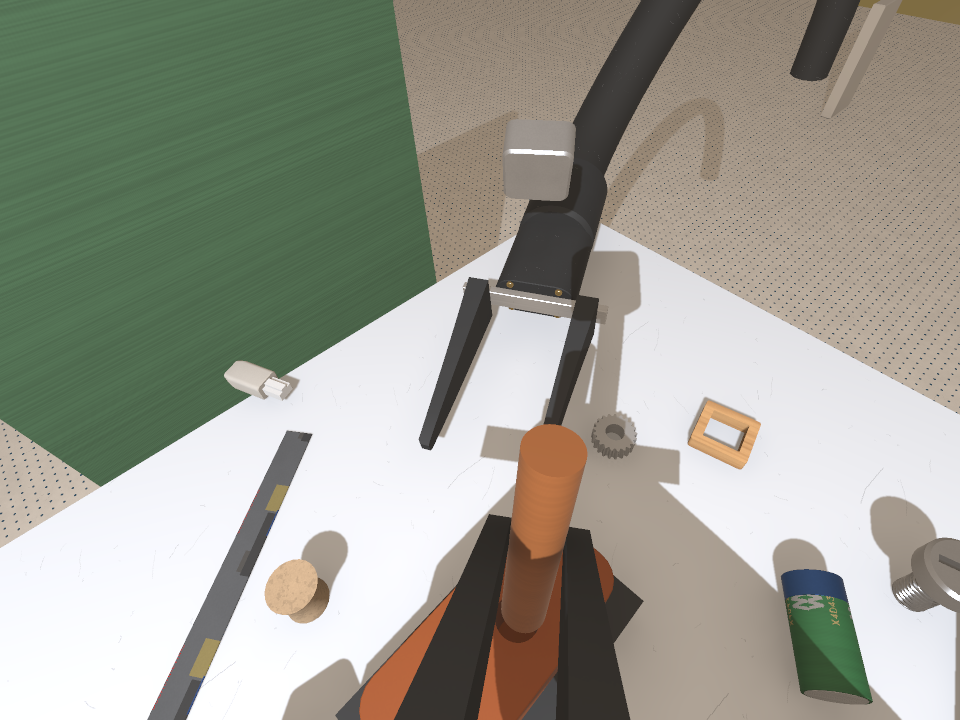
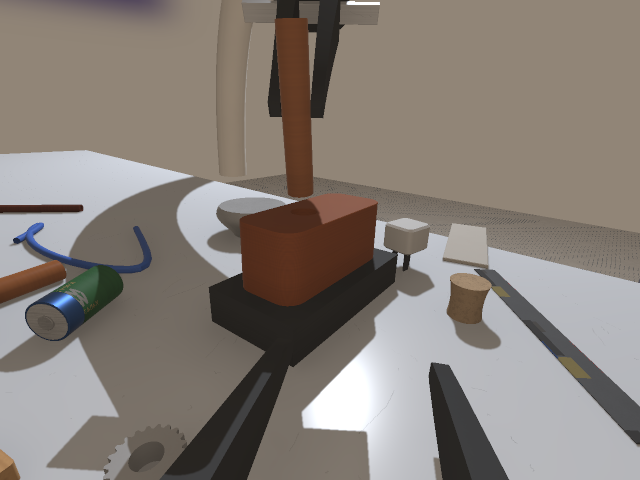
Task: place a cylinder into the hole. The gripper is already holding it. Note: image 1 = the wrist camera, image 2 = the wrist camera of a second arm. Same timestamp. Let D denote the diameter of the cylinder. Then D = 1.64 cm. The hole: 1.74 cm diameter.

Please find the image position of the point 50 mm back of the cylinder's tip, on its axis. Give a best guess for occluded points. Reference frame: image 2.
x=296, y=108
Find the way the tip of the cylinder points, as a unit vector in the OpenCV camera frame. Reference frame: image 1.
[-0.02, 0.76, 0.65]
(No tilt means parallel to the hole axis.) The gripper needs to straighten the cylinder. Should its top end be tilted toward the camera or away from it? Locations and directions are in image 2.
away
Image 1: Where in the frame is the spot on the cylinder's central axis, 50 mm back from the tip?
x=537, y=537
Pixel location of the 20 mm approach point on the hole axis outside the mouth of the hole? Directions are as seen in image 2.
x=304, y=180
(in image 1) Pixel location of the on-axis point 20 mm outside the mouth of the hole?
x=517, y=604
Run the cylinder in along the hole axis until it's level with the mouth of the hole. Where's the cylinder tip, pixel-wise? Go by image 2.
x=300, y=211
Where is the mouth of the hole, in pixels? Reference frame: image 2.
x=303, y=211
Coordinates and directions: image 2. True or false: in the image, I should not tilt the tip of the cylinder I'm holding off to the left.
False
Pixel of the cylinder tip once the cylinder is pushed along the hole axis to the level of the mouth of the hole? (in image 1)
x=522, y=617
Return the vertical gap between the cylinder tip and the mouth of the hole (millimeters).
12 mm
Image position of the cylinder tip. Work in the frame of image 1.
x=523, y=609
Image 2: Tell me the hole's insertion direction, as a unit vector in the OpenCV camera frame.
[-0.03, 0.94, 0.34]
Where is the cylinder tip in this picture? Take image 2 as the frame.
x=300, y=192
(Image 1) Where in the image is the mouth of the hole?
x=517, y=617
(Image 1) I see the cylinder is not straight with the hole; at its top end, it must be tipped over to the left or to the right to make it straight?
It must be tipped to the left.
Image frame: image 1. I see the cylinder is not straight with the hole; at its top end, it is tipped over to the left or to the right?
It is tipped to the right.
